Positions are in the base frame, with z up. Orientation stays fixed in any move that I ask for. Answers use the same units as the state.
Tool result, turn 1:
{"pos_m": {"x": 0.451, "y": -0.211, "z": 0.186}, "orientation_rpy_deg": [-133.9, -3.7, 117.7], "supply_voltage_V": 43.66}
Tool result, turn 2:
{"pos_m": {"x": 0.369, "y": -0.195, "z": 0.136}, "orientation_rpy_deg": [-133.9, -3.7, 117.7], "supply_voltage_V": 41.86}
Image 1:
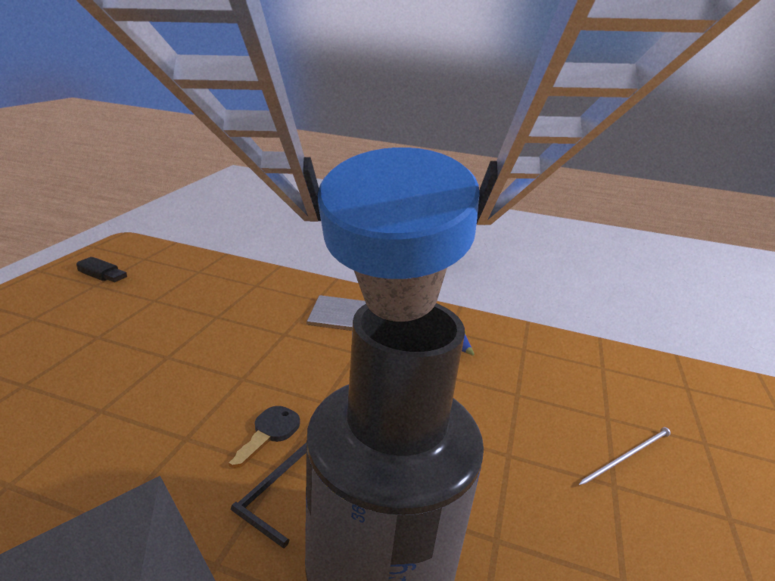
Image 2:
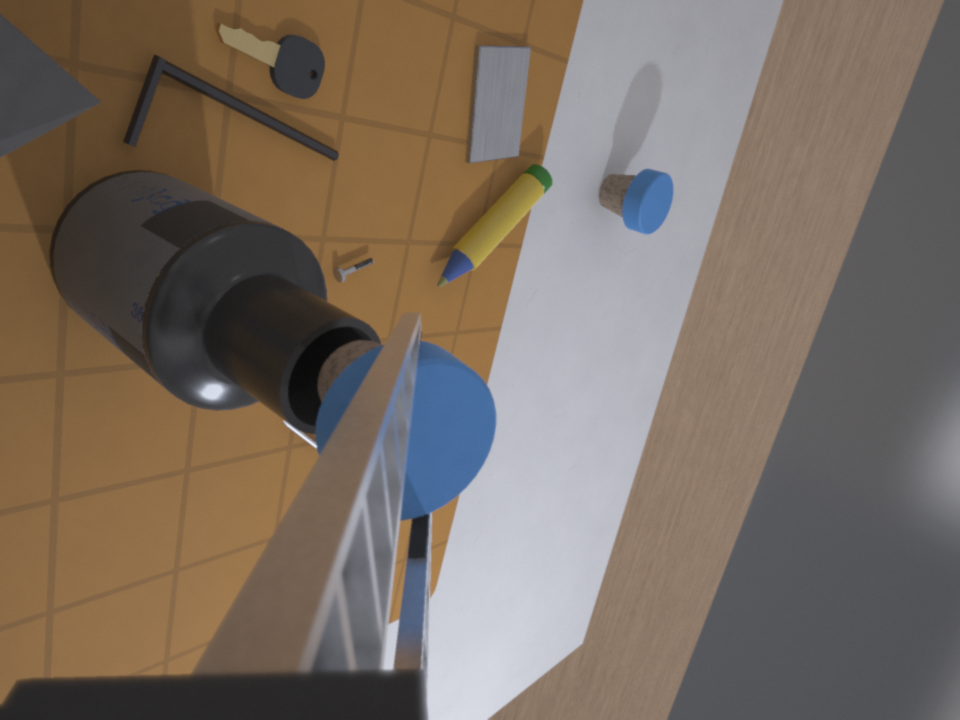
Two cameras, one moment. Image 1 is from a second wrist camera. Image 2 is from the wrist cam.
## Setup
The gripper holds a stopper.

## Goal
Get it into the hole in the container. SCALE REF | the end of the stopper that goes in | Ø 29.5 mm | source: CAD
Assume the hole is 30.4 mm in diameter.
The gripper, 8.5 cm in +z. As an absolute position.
{"x": 0.369, "y": -0.195, "z": 0.221}
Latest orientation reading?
[-133.9, -3.7, 117.7]
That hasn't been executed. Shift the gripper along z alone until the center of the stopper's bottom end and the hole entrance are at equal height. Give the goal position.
{"x": 0.369, "y": -0.195, "z": 0.126}
